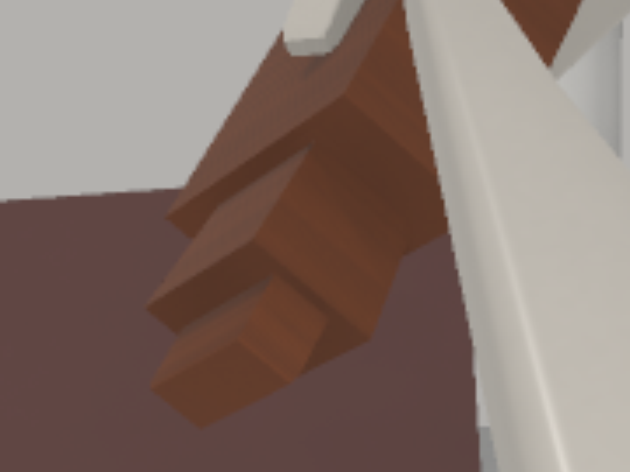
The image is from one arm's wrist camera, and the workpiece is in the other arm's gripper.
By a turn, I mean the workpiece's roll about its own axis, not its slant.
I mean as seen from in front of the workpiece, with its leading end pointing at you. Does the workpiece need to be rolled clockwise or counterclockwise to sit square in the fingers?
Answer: clockwise

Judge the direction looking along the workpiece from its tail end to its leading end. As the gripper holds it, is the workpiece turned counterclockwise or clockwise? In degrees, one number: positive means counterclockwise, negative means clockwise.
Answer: -25

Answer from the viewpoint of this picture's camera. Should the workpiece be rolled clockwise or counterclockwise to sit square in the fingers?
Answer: clockwise
